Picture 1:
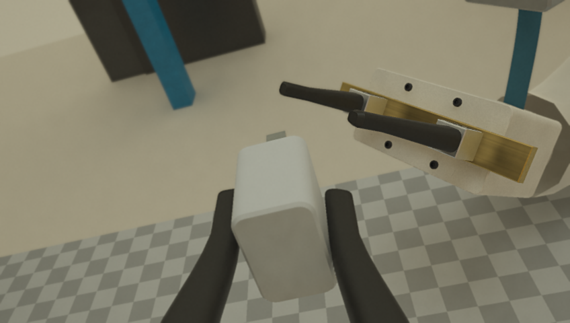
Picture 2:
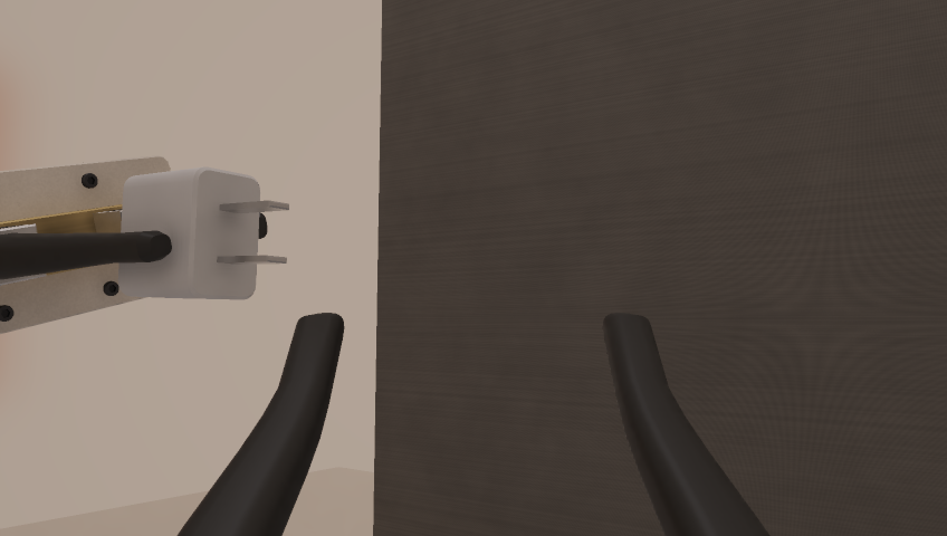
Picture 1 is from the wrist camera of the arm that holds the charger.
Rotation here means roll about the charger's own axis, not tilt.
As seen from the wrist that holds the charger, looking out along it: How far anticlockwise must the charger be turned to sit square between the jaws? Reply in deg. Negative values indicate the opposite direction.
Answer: -15
